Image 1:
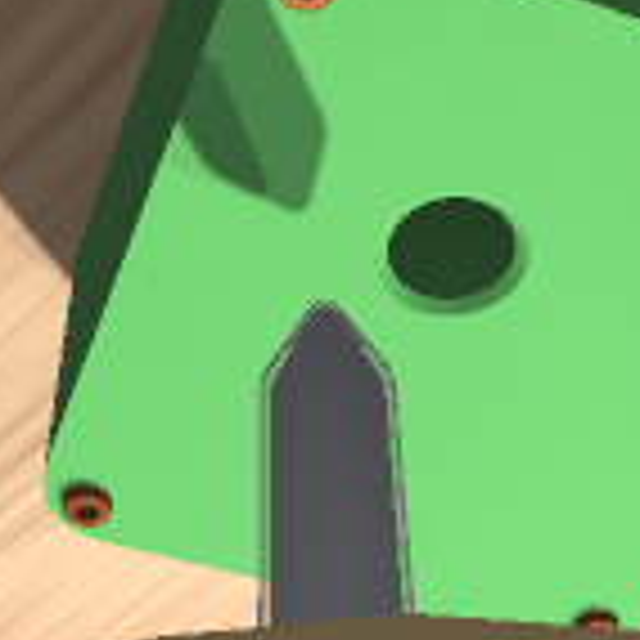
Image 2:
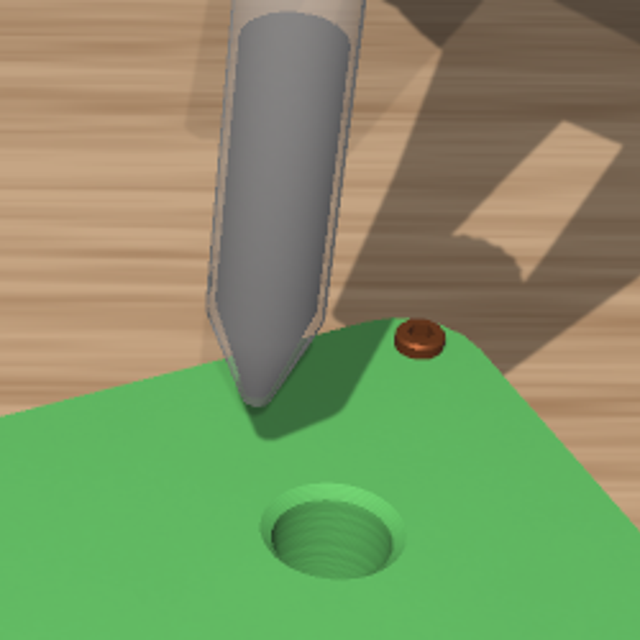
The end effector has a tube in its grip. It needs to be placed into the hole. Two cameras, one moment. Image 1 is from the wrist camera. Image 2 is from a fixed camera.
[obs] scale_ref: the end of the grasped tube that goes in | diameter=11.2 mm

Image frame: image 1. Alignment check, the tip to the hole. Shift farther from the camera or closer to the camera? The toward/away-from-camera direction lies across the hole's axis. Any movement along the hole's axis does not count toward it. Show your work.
Image 1: tip at (324,311), hole at (452,257)
Image 2: tip at (256,397), hole at (333,530)
Let g be the gap along the axis, d the offset away from image 1's camera, and s the offset to the right in image 1
s ≈ -11.7 mm
In image 1 it looks 3.2 mm out along the axis: 0.62 g + 0.78 d + 0.05 s = 3.2
In image 2 it looks 11.6 mm out along the axis: 0.77 g - 0.55 d - 0.33 s = 11.6
Solving: g = 8.6 mm, d = -2.0 mm
Answer: farther
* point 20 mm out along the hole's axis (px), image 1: (471,406)
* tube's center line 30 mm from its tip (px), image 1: (334,570)
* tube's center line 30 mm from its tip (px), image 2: (286,118)
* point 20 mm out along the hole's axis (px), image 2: (356,359)
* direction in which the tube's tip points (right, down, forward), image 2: [-0.04, 0.64, 0.77]
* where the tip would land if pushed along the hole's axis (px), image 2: (249,468)
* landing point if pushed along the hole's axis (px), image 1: (322,250)

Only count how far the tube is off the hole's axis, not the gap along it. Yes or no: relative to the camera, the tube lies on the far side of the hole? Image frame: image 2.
Yes

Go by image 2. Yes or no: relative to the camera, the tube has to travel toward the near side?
Yes
